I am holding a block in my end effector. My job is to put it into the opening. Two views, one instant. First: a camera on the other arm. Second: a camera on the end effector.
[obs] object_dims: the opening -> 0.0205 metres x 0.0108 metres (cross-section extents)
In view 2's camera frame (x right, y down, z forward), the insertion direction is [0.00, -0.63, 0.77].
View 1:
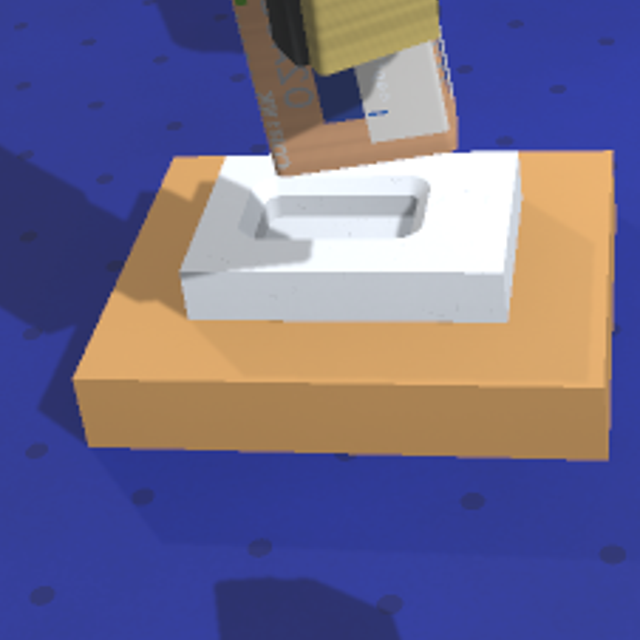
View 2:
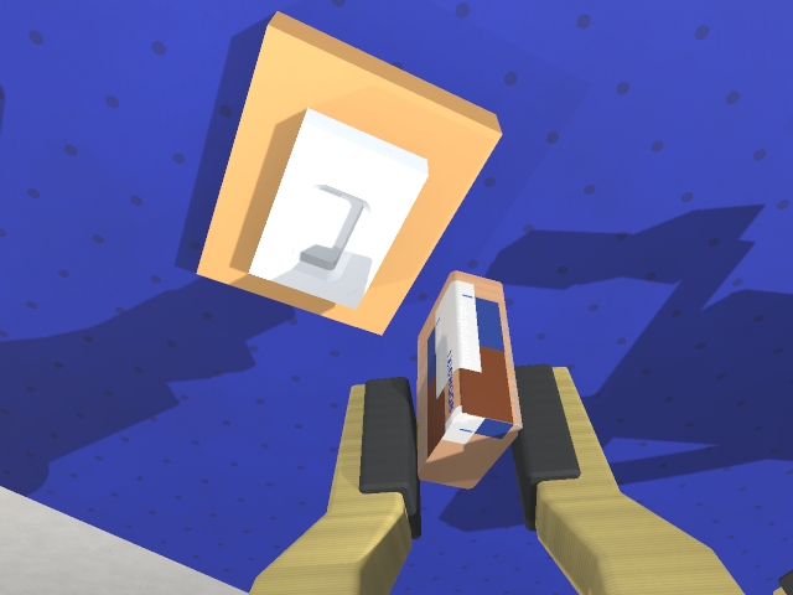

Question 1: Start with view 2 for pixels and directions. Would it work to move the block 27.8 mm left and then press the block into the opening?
Not yet. Tilt the block's tail end 5° toward the camera, pivoting on its leading end. Roll it 7° clockwise, as seen from its tail end. Then make that move, and guide it straight in.

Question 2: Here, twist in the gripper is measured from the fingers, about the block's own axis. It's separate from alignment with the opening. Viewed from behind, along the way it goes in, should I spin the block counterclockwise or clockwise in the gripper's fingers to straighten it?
counterclockwise

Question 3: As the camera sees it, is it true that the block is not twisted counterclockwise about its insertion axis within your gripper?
Yes
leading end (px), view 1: (367, 141)
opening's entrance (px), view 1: (334, 206)
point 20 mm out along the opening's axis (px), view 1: (315, 72)
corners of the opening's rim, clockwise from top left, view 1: (266, 184), (417, 183), (407, 230), (249, 230)
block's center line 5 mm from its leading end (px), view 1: (358, 101)
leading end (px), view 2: (458, 313)
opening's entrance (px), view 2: (325, 235)
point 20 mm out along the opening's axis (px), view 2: (314, 291)
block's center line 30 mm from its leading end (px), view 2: (465, 453)
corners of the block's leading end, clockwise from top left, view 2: (452, 269), (504, 283), (463, 351), (416, 339)
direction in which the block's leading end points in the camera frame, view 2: [0.03, -0.69, 0.72]
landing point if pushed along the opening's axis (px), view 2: (449, 238)
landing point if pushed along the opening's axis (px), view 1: (391, 329)
